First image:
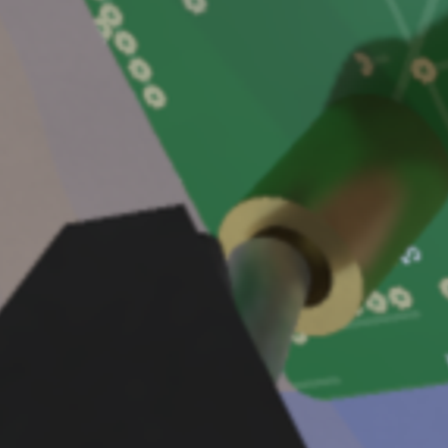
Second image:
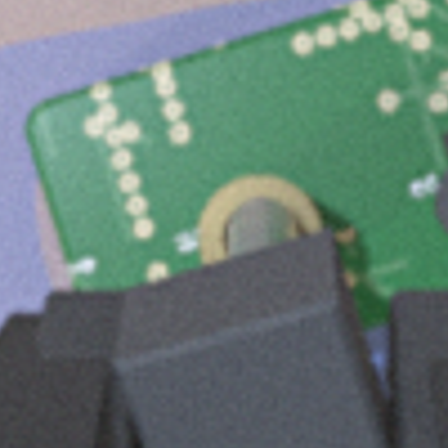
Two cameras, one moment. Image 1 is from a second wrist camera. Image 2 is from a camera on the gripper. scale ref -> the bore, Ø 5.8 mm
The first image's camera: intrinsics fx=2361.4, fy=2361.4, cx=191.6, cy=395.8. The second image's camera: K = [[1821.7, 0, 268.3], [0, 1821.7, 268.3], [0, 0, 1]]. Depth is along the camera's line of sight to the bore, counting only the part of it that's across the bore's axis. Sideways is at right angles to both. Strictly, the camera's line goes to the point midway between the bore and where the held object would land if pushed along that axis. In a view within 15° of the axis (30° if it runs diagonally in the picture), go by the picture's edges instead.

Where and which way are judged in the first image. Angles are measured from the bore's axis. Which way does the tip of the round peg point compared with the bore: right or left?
Left

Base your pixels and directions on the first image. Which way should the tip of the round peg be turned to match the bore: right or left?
Right

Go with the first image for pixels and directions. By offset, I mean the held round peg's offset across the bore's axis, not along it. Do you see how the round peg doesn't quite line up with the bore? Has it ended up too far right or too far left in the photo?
It's ended up too far left.

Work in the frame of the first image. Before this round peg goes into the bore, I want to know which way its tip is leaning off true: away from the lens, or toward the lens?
Away from the lens

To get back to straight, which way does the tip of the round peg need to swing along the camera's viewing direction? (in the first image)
Toward the camera

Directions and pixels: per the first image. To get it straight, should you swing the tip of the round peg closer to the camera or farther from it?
closer
